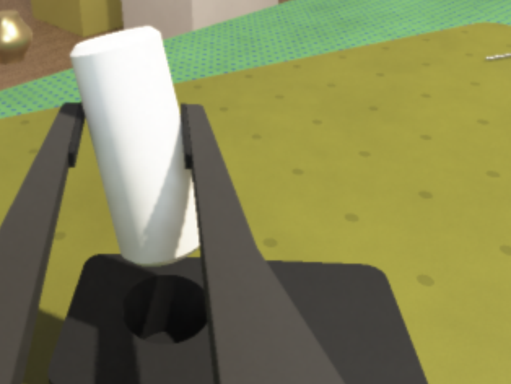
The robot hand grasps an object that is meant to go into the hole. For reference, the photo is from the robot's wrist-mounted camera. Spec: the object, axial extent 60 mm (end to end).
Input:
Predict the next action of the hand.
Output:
Tilt the object's tail end 9.7° to the right and 12.3° toward the viewer, pivoting on its bottom. Shift the object 0.9 mm to the left. Then slide it straight in.
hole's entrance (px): (166, 306)
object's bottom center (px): (165, 245)
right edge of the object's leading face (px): (201, 236)
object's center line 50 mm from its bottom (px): (121, 71)
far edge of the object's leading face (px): (165, 228)
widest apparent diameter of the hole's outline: 89 px
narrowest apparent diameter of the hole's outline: 70 px
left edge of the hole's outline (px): (121, 309)
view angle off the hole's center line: 46.3°
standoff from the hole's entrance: 21.2 mm
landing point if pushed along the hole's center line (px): (169, 307)
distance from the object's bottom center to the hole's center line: 1.0 mm
